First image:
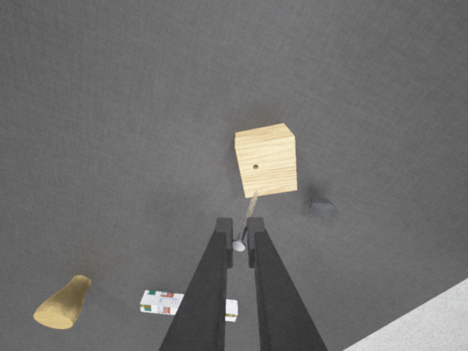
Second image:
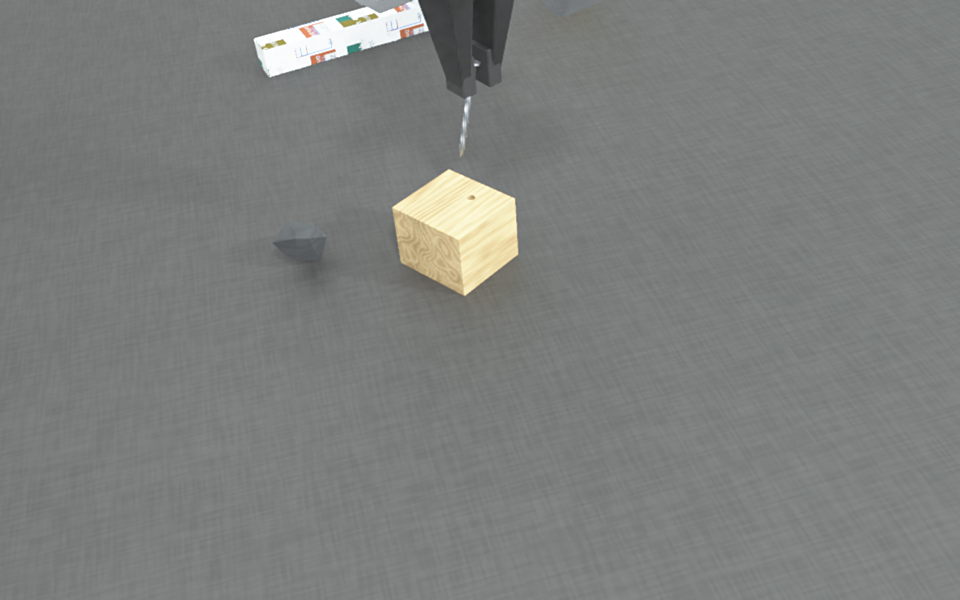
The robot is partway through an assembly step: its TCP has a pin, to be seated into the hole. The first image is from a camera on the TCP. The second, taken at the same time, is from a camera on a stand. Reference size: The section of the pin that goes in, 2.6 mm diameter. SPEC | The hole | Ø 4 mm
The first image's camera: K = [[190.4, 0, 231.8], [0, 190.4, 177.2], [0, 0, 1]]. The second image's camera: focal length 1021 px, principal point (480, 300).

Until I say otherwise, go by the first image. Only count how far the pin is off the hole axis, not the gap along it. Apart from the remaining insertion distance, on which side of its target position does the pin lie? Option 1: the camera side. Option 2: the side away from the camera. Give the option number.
2

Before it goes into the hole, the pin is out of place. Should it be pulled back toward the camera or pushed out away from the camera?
Pulled back

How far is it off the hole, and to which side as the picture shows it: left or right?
1.4 mm to the left

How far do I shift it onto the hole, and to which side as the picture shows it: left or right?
1.4 mm to the right

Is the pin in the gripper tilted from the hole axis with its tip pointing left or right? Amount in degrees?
right, 15.9°

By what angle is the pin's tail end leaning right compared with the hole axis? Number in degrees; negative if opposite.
-15.9

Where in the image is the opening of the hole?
(255, 167)

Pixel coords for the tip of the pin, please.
(257, 189)

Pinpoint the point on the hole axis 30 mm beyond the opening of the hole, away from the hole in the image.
(260, 192)

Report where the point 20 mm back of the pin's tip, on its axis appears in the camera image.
(250, 211)

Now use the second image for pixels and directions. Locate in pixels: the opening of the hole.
(471, 197)

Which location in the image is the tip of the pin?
(461, 156)

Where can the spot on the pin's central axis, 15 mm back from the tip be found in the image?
(465, 123)

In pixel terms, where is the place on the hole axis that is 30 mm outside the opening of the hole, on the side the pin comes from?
(465, 139)

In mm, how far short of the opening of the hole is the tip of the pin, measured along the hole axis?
18.9 mm

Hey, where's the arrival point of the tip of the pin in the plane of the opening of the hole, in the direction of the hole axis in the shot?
(464, 192)

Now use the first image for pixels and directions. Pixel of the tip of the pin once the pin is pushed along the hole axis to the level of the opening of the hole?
(254, 174)

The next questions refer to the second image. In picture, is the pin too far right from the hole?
No

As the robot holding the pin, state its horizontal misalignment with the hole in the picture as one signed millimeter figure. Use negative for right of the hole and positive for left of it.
+2.7 mm

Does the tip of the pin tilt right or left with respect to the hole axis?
left

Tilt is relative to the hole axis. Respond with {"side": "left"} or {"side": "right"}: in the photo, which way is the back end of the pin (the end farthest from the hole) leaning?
{"side": "right"}

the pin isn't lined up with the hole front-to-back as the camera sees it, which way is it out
back, away from the camera
